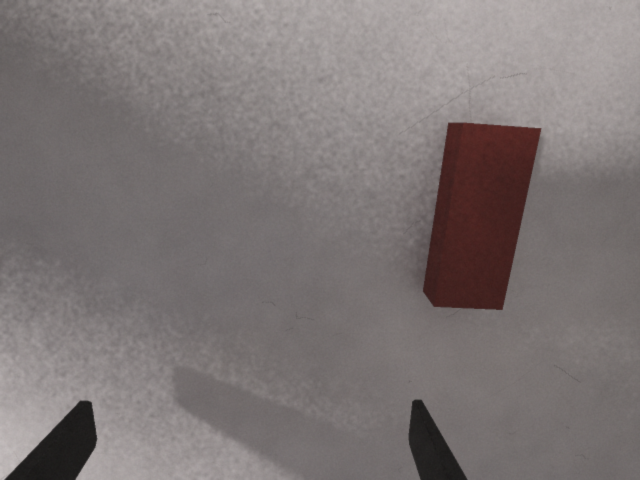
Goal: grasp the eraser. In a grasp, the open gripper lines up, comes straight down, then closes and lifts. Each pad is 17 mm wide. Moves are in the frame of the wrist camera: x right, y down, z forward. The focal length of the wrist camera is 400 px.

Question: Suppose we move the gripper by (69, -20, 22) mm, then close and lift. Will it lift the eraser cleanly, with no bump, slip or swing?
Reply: No

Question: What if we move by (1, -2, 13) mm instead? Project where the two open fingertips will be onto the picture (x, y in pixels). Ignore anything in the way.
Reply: (120, 397) and (404, 396)

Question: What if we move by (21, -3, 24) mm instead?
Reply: (189, 382) and (451, 382)

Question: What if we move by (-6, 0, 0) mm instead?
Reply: (74, 420) and (390, 419)
